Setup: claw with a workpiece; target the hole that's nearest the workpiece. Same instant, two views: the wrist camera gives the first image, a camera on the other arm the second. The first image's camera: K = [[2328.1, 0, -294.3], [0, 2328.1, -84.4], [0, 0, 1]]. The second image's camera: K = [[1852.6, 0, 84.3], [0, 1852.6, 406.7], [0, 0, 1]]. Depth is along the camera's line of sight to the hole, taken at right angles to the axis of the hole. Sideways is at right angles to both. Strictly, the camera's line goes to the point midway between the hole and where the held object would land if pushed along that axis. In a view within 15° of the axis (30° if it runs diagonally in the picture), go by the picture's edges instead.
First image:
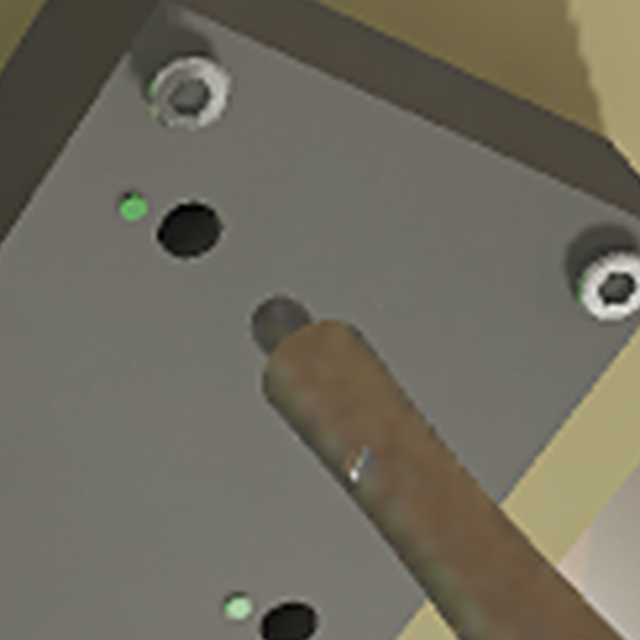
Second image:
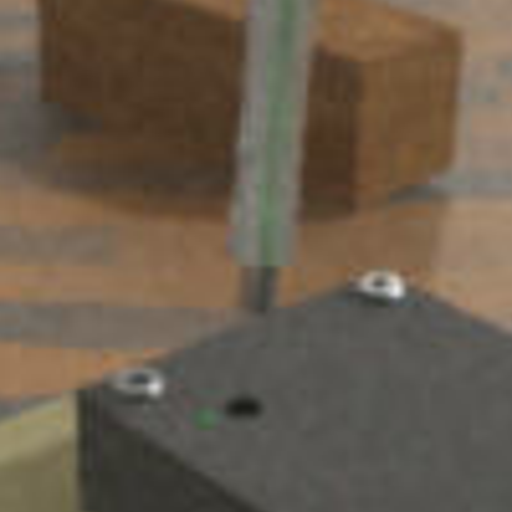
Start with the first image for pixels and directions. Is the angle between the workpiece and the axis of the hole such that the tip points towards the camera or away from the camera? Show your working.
If it were straight, the workpiece would be seen about 38° from end-on
It's seen about 43° from end-on
Its tail end leans 43 - 38 = 5° away from the camera, so its tip points towards the camera
Final answer: towards

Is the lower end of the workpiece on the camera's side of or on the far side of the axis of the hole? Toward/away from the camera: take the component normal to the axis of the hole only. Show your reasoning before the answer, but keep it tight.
The first image: tip at (274, 318), hole at (189, 230)
The second image: tip at (256, 308), hole at (242, 407)
Let g be the gap along the axis, d the offset away from the first image's camera, and s the offset to the right in the first image
s ≈ 2.7 mm
In the first image it looks 8.3 mm out along the axis: 0.58 g + 0.81 d - 0.01 s = 8.3
In the second image it looks 11.6 mm out along the axis: 0.86 g + 0.06 d + 0.5 s = 11.6
Solving: g = 11.8 mm, d = 1.8 mm
Final answer: far side

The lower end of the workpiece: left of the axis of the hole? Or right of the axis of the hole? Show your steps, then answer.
Tip at (274, 318), hole at (189, 230)
Gap along the axis ≈ 11.8 mm
Pushed straight in, it lands at (229, 232)
Its miss has a component of 34.5 px right
Scale that way ≈ 12.98 px/mm
Offset = 34.5 / 12.98 = 2.7 mm
Final answer: right

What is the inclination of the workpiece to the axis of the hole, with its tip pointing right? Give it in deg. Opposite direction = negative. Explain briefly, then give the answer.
Tip at (274, 318)
30 mm back along its center line: (493, 588)
If it were straight, that would be at (420, 596)
The difference has a component of 69.6 px right
At about 16.44 px/mm, that's 69.6 / 16.44 = 4.2 mm
Its tail end leans asin(4.2 / 30) = 8° that way, so its tip points left
Final answer: -8

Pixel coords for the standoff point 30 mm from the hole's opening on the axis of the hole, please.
(310, 473)

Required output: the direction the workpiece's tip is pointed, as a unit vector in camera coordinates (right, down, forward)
[-0.24, -0.40, 0.88]

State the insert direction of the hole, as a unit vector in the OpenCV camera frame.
[-0.08, -0.41, 0.91]

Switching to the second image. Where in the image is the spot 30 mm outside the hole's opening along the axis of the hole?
(246, 175)

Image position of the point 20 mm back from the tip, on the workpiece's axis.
(270, 141)

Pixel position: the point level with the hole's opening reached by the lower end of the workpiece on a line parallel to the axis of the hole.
(254, 396)
